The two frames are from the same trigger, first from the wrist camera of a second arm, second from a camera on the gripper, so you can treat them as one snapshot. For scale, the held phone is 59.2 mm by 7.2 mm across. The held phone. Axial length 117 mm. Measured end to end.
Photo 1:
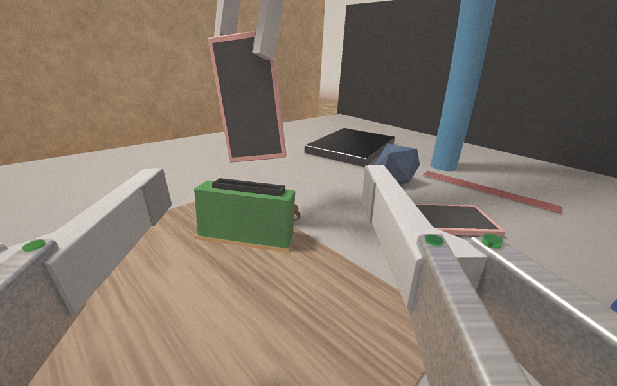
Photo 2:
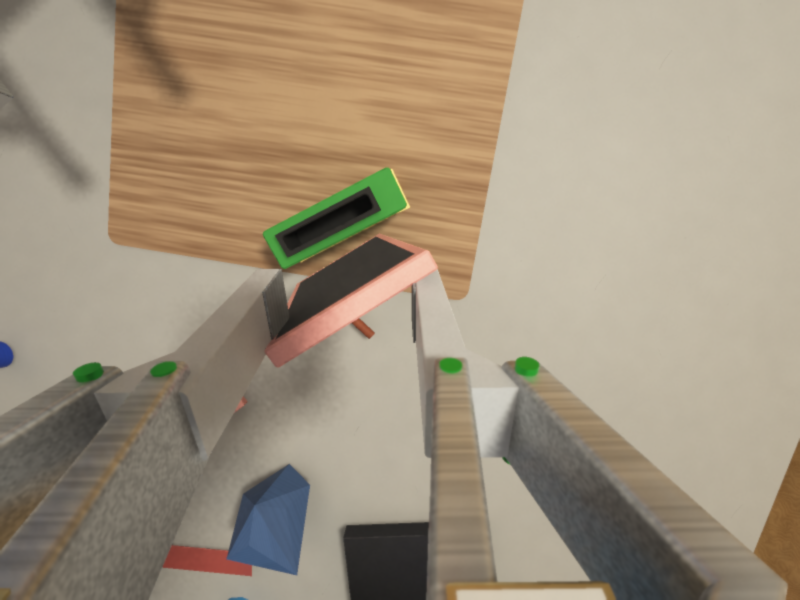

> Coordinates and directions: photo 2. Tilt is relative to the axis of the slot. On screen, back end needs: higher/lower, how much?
Lower, 2°

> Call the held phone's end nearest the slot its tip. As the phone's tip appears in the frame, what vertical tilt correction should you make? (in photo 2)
Tip tilted up

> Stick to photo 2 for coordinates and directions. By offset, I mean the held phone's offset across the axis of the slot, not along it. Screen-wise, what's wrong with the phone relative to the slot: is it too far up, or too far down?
It's too far down on the screen.

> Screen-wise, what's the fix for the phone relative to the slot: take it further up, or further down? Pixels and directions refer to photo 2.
Take it further up on the screen.

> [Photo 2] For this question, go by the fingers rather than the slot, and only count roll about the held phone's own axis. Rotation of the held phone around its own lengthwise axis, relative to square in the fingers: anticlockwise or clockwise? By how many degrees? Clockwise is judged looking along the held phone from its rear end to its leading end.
Anticlockwise, 30°

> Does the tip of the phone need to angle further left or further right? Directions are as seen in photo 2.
Further right

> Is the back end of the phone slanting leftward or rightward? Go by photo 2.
It slants rightward.

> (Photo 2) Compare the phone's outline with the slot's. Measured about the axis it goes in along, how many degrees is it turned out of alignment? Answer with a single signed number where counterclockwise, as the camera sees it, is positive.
+4 degrees

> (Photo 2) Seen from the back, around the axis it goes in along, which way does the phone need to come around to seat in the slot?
Clockwise
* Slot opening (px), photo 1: (249, 184)
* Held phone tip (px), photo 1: (258, 159)
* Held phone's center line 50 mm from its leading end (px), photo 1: (250, 109)
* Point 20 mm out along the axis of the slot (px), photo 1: (248, 164)
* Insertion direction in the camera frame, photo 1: [-0.06, 0.94, 0.34]
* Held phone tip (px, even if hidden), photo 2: (341, 263)
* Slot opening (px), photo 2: (327, 222)
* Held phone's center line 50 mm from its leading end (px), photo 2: (344, 276)
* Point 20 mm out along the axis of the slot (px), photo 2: (320, 224)
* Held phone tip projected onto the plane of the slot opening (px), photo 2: (345, 259)
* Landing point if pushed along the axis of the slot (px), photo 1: (258, 176)

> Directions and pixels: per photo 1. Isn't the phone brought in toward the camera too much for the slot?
No

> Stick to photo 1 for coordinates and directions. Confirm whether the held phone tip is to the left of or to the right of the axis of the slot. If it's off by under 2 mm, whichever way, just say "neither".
Right
